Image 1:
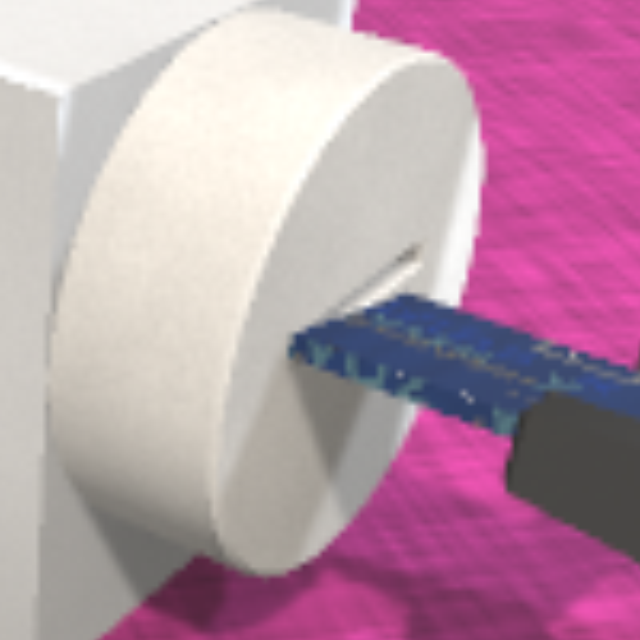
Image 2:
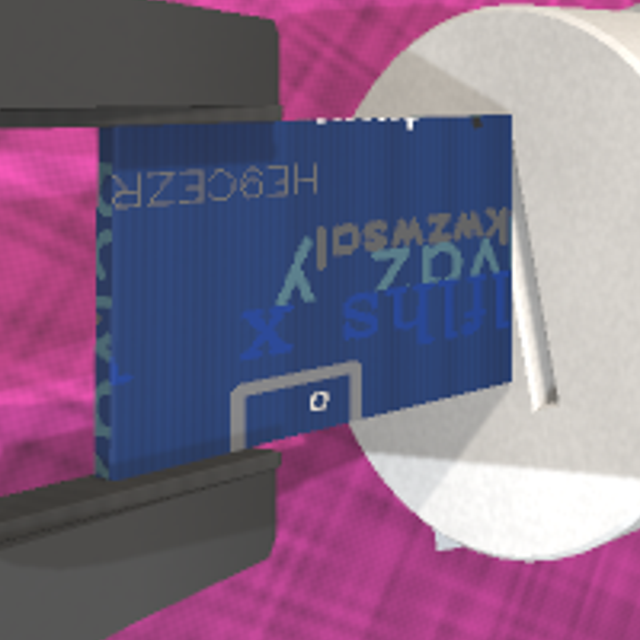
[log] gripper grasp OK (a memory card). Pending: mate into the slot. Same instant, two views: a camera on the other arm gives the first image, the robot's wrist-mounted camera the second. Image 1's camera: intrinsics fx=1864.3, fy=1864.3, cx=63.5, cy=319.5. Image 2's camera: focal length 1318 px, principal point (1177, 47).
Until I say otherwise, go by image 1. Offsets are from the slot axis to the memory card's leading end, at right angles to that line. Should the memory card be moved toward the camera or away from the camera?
away from the camera
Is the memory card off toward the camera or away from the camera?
toward the camera
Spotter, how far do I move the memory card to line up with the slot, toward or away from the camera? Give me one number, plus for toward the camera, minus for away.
-1.4 mm
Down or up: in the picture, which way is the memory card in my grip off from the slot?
down
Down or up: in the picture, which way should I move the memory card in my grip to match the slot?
up
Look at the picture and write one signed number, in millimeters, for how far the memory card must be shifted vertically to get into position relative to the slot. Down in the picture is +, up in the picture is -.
-2.4 mm
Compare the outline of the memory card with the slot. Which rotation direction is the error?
Clockwise
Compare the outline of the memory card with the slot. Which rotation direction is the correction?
Counterclockwise
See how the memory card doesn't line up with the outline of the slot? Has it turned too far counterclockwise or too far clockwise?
clockwise
